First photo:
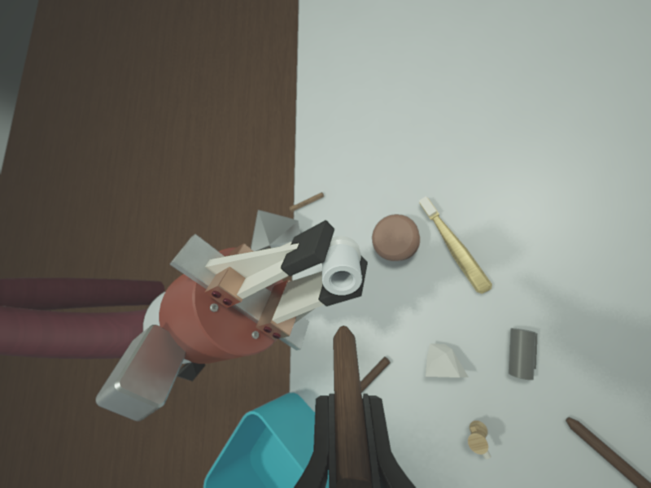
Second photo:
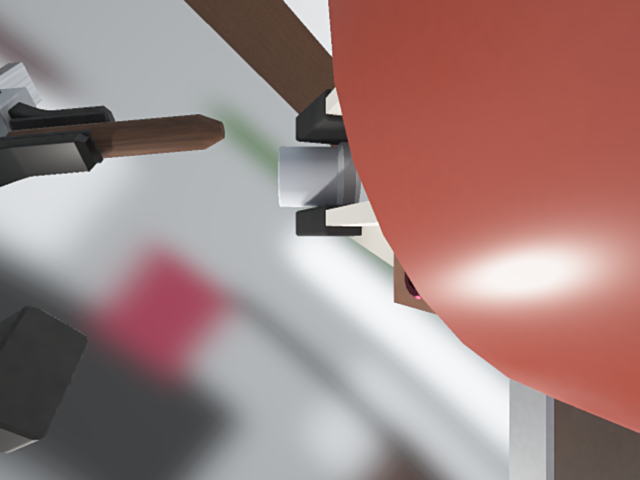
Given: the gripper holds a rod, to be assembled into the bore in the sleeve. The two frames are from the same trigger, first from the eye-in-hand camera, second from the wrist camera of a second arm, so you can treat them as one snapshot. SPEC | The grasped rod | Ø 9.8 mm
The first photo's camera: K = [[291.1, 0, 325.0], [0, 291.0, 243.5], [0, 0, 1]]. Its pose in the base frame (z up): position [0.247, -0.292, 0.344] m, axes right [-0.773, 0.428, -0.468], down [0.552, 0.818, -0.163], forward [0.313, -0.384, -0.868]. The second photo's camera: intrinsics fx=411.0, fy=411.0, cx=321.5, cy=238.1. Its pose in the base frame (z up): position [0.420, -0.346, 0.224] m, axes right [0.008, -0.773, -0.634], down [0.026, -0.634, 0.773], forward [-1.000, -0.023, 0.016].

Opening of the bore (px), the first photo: (342, 280)
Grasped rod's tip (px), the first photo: (343, 329)
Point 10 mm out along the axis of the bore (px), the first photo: (343, 295)
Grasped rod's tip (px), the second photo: (222, 130)
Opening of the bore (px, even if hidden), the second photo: (279, 176)
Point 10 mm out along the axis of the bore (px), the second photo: (247, 176)
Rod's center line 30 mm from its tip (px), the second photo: (117, 139)
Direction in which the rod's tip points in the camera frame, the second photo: [1.00, -0.08, -0.01]
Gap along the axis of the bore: 16 mm
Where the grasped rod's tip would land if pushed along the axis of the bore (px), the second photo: (277, 130)
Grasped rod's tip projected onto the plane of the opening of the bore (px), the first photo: (341, 304)

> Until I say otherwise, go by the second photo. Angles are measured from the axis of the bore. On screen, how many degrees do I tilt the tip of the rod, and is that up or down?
5.4°, down

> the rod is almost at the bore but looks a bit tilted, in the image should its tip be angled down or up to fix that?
its tip should be angled down.

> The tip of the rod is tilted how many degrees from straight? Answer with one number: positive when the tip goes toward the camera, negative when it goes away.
+2.2°

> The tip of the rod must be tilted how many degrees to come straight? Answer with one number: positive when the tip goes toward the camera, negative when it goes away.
-2.2°

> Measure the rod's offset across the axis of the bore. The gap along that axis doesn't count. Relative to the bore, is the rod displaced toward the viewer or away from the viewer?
Toward the viewer

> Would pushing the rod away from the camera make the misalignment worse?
No
